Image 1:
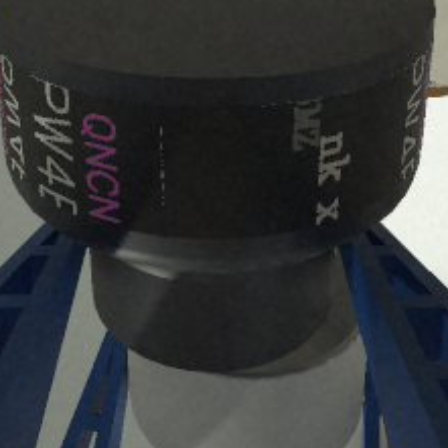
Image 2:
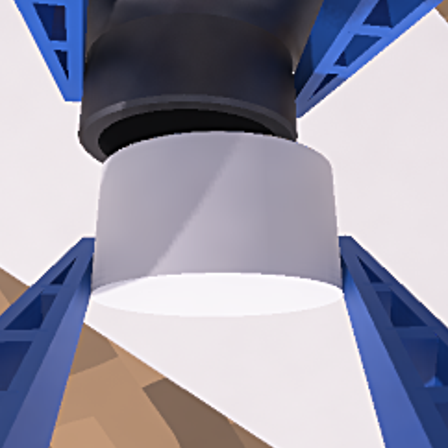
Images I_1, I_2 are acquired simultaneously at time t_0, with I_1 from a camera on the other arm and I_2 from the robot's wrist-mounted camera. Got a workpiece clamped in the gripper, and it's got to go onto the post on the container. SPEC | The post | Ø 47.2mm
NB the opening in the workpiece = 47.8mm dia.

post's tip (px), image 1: (212, 280)
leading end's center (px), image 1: (247, 279)
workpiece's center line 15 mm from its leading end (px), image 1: (246, 337)
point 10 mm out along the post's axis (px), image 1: (212, 321)
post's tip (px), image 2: (188, 146)
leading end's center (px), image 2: (217, 175)
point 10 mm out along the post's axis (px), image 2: (187, 191)
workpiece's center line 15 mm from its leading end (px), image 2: (217, 243)
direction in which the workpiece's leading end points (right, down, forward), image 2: [-0.01, -0.88, 0.47]
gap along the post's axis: 4 mm
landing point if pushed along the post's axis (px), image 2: (217, 157)
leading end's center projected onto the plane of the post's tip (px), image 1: (247, 262)
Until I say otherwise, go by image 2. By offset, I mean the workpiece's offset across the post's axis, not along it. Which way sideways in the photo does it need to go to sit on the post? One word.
left
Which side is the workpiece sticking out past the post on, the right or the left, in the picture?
right
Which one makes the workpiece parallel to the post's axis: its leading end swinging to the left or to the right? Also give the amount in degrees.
0.0 degrees
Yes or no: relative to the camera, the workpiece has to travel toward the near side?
Yes
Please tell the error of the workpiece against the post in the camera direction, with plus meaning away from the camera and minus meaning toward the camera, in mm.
+6 mm
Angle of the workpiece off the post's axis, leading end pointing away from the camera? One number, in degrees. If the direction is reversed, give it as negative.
0.0
